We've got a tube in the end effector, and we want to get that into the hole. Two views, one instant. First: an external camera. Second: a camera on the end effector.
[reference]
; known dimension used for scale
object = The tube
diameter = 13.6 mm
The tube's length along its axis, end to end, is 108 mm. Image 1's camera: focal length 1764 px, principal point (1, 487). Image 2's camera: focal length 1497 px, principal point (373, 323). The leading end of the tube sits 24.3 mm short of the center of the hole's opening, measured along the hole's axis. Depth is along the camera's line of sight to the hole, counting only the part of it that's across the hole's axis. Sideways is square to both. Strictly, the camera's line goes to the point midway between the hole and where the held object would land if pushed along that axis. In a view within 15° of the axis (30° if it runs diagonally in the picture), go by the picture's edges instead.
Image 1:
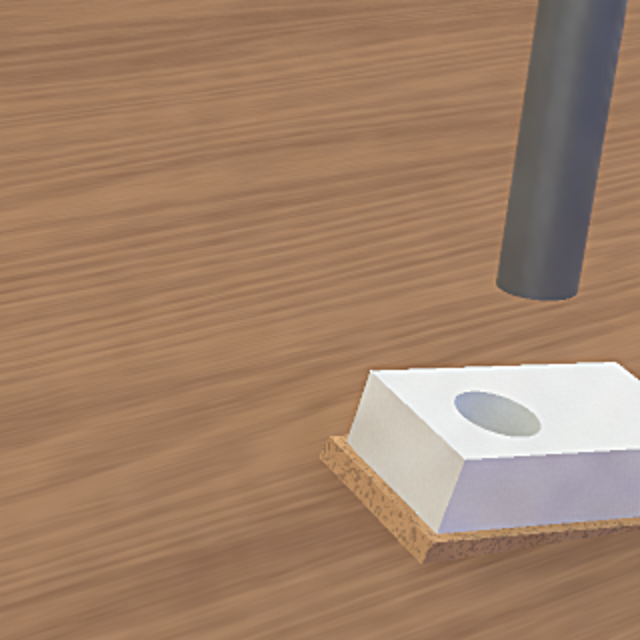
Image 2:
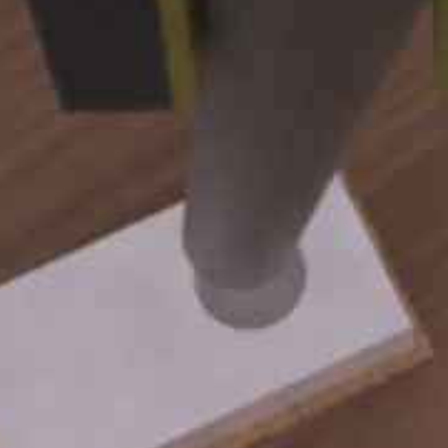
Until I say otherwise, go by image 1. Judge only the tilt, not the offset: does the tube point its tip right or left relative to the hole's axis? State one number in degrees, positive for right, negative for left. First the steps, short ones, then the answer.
Tip at (536, 286)
30 mm back along its center line: (564, 113)
If it were straight, that would be at (600, 121)
The difference has a component of 36.4 px left
At about 6.32 px/mm, that's 36.4 / 6.32 = 5.8 mm
Its back end leans asin(5.8 / 30) = 11° that way, so its tip points right
Answer: +11

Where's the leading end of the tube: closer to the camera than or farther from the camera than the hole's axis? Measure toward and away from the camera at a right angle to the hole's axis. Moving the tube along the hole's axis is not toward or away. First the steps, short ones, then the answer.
Image 1: tip at (536, 286), hole at (497, 413)
Image 2: tip at (238, 235), hole at (250, 274)
Let g be the gap along the axis, d the offset away from image 1's camera, and s the offset to the right in image 1
s ≈ -1.6 mm
In image 1 it looks 22.5 mm out along the axis: 0.91 g + 0.42 d = 22.5
In image 2 it looks 4.9 mm out along the axis: 0.27 g - 0.7 d + 0.66 s = 4.9
Solving: g = 24.3 mm, d = 0.9 mm
Answer: farther

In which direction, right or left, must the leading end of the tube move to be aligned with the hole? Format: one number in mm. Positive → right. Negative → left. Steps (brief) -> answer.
Tip at (536, 286), hole at (497, 413)
Gap along the axis ≈ 24.3 mm
Pushed straight in, it lands at (489, 408)
Its miss has a component of 9.1 px left
Scale that way ≈ 5.79 px/mm
Offset = 9.1 / 5.79 = 1.6 mm
Answer: +1.6
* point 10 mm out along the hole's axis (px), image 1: (516, 364)
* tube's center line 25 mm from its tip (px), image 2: (251, 191)
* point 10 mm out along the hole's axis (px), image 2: (241, 255)
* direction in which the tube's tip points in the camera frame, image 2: [-0.15, 0.13, 0.98]
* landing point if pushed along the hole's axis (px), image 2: (258, 283)

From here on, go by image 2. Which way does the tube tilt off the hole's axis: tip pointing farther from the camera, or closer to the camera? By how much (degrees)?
9 deg farther

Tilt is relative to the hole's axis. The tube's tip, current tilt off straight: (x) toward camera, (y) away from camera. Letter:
y
